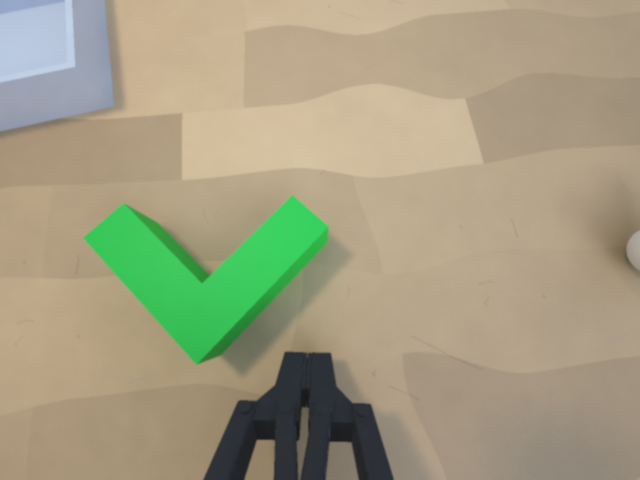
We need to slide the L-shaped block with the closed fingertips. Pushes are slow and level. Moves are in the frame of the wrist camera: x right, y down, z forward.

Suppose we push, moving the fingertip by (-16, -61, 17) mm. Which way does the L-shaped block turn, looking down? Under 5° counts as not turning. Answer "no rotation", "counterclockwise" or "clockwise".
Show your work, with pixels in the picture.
The push goes from (308, 362) to (279, 232).
In the picture, it goes mostly up.
The center of mass is at (215, 272).
The push's line passes right of the center of mass.
Pushing up, right of the center of mass, turns it counterclockwise.
Answer: counterclockwise
